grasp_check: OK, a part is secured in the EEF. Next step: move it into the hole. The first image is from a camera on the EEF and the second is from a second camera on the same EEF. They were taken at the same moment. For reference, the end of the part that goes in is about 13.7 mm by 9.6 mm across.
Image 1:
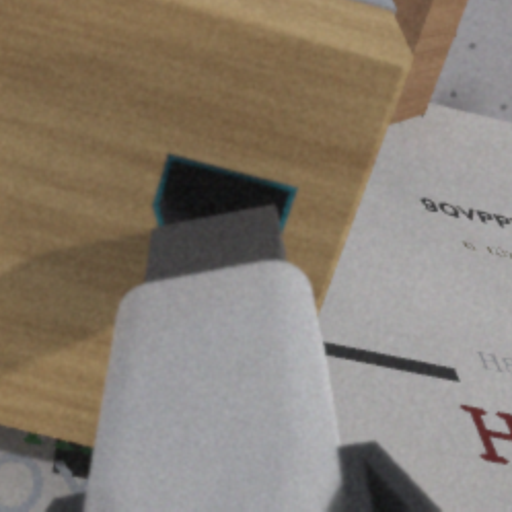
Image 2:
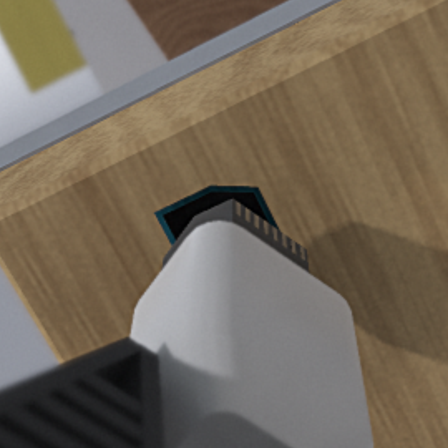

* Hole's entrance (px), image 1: (219, 212)
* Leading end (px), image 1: (222, 253)
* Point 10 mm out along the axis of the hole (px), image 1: (218, 263)
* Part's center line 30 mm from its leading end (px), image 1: (223, 457)
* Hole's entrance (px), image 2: (232, 250)
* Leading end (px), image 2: (242, 258)
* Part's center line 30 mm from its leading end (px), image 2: (242, 393)
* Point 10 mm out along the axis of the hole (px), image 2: (234, 286)
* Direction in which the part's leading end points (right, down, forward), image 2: [0.03, -0.50, 0.87]
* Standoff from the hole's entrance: 5.7 mm
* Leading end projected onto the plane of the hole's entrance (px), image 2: (240, 238)
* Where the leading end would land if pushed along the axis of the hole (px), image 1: (222, 225)

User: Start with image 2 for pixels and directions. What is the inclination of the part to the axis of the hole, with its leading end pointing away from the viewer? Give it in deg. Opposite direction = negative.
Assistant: -1

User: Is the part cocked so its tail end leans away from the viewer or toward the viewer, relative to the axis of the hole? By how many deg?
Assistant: Away, 1 degree

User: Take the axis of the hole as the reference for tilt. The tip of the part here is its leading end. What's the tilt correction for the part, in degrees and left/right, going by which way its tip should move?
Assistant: 2° left

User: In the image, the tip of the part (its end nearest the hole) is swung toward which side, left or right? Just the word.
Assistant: right

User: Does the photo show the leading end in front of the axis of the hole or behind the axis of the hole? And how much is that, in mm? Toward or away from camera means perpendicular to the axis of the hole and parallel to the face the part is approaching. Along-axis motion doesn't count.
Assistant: In front, 1.3 mm

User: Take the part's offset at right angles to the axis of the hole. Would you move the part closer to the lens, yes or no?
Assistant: No

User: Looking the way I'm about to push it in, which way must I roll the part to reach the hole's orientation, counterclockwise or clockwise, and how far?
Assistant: Clockwise, 28°.

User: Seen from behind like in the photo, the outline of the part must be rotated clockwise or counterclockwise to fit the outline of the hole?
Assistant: clockwise

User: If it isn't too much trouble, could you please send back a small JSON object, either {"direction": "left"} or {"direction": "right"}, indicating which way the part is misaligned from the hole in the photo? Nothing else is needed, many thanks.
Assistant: {"direction": "right"}

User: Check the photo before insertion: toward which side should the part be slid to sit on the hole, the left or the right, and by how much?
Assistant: The left, 1.1 mm
